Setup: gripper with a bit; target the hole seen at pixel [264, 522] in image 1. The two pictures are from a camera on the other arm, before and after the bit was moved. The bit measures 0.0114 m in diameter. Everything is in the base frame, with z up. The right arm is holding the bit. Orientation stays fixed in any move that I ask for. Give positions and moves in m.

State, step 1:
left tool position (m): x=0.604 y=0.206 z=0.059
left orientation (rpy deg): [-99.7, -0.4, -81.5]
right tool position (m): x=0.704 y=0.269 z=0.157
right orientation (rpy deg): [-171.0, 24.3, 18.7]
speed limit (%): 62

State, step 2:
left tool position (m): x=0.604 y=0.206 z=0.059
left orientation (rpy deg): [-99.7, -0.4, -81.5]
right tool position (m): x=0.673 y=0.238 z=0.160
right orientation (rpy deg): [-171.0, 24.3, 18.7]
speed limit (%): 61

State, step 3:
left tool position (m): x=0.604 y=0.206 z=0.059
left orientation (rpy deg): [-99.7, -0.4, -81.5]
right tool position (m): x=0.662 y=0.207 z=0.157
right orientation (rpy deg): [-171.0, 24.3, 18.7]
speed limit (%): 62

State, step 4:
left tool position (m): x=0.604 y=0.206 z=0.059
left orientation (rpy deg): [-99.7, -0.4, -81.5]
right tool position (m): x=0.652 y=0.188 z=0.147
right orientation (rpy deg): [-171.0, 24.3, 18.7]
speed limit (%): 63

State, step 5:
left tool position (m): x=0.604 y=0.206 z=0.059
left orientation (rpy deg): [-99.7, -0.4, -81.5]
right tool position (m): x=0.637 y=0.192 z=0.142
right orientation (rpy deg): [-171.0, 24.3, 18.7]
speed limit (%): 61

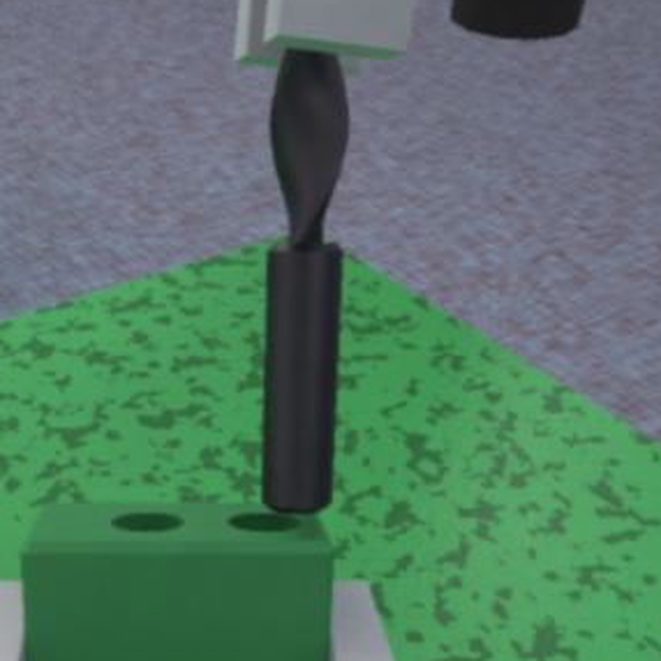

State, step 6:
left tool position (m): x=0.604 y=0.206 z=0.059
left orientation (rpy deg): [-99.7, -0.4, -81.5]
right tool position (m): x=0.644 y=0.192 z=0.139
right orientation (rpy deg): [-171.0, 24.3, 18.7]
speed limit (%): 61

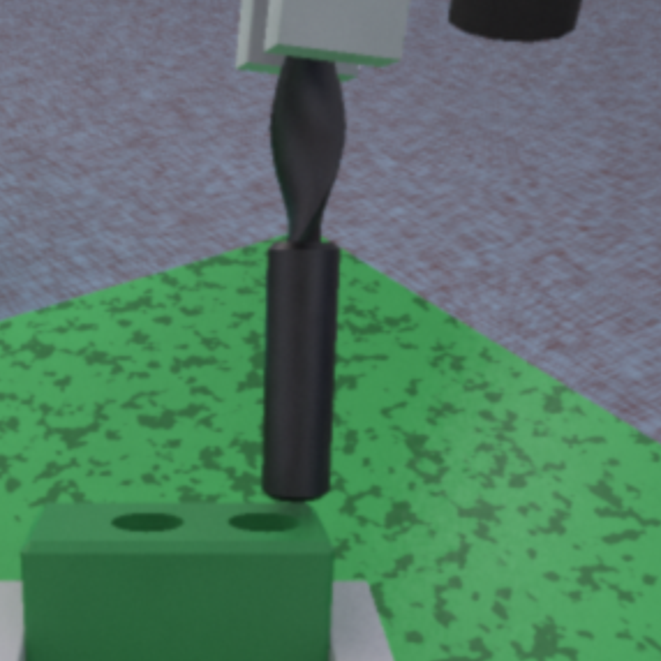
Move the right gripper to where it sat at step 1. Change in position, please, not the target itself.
x=0.060 y=0.077 z=0.018
